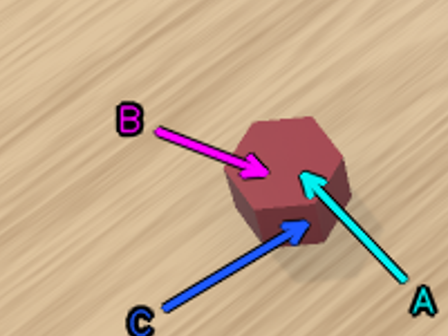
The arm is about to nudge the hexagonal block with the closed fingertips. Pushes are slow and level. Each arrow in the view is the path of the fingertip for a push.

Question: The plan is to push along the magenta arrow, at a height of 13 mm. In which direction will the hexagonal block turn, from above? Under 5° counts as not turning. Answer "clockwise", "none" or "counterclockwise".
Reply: none
